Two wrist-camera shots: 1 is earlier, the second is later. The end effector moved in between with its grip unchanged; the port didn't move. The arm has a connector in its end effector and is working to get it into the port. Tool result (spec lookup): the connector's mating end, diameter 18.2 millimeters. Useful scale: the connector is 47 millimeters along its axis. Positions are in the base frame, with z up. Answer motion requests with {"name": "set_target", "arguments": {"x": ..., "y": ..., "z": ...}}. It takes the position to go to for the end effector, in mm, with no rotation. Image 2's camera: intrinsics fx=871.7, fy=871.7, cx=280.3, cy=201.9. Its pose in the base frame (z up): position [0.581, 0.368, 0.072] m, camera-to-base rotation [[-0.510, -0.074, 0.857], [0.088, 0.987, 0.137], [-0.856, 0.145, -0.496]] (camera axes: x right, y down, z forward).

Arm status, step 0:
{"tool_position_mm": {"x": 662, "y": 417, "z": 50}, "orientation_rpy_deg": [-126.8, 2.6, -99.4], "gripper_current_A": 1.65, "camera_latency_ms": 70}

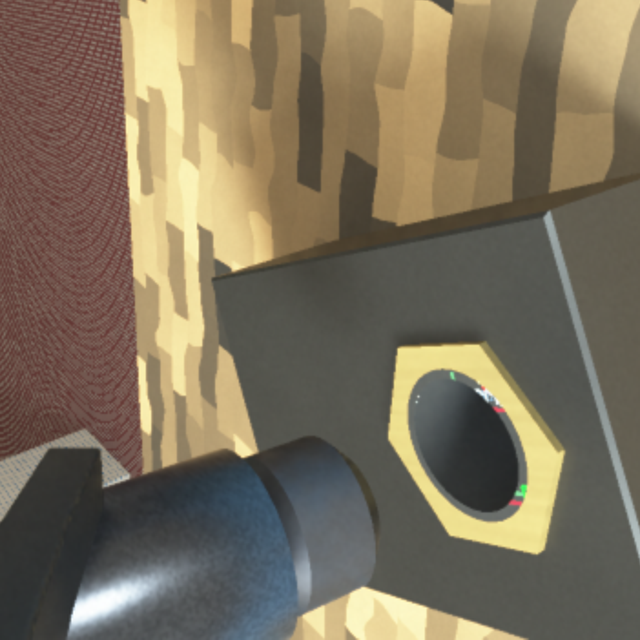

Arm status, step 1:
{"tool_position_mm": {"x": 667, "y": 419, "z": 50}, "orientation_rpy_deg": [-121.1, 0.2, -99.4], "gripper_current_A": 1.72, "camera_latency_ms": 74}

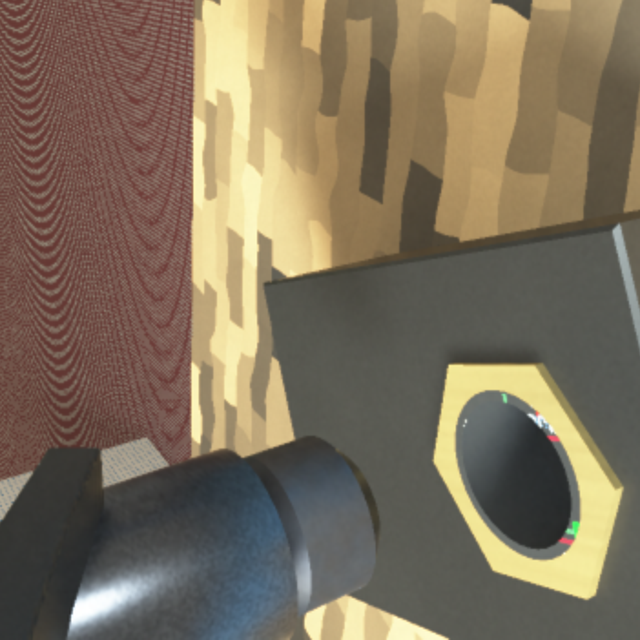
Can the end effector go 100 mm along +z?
{"name": "set_target", "arguments": {"x": 667, "y": 419, "z": 150}}
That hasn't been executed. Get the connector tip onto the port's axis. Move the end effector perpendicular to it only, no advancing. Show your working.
Now at {"x": 667, "y": 419, "z": 50}
Move by {"x": -6, "y": 1, "z": 0}
x: 667 - 6 = 661
y: 419 + 1 = 420
z: 50 + 0 = 50
=> {"name": "set_target", "arguments": {"x": 661, "y": 420, "z": 50}}
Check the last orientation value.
[-121.1, 0.2, -99.4]
